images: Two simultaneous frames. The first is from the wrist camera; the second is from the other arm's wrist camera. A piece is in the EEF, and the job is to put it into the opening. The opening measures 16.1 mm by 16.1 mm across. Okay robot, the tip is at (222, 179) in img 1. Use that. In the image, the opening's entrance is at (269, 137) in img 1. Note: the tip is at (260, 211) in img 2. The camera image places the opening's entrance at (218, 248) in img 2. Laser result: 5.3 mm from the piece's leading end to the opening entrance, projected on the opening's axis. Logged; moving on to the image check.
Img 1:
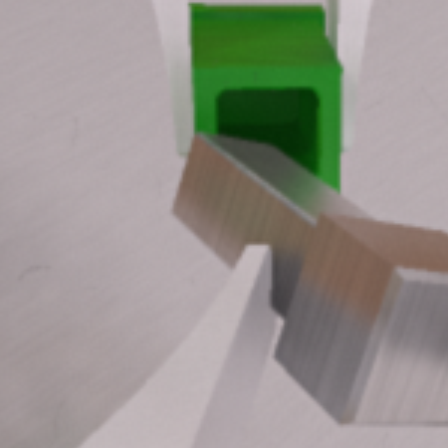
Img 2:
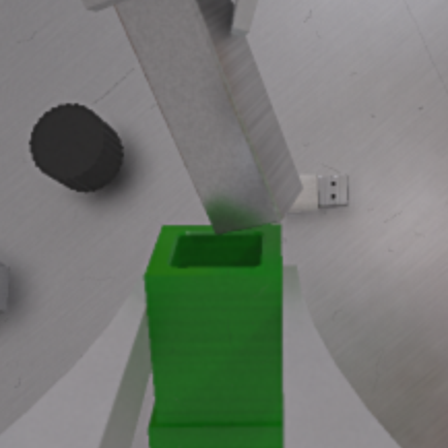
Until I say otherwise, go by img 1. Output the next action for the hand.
Tilt the piece's rear end 20 degrees to the left and 3 degrees toward the viewer, pivoting on its tip. Roll it 19 degrees anticlockwise, as seen from its rear end. Move the piece 9 mm to the right and 4 mm toward the viewer. Then push it straight in.

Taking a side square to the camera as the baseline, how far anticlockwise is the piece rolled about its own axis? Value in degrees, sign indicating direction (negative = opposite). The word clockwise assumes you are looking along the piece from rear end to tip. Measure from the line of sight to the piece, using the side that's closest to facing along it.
+26

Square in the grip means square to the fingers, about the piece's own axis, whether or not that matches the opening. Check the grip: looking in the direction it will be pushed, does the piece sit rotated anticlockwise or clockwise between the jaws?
It sits rotated clockwise between the jaws.

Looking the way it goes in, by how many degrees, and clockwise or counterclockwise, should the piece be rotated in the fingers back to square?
It should be rotated 24° counterclockwise back to square.

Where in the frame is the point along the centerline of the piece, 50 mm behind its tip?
(385, 311)

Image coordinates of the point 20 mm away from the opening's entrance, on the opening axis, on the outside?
(282, 183)

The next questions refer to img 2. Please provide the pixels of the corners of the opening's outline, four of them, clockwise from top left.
(179, 231), (262, 231), (261, 266), (168, 266)

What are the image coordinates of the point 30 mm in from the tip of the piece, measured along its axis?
(197, 58)

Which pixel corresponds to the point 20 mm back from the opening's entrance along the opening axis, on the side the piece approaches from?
(213, 142)

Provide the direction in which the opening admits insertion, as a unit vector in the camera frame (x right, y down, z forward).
[-0.01, 0.91, 0.42]

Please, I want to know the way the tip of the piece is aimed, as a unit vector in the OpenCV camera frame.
[0.34, 0.85, 0.41]

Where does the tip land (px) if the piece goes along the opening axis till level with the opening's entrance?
(261, 237)

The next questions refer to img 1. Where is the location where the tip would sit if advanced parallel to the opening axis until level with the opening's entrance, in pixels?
(221, 167)

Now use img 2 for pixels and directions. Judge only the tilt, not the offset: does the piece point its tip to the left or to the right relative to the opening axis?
right
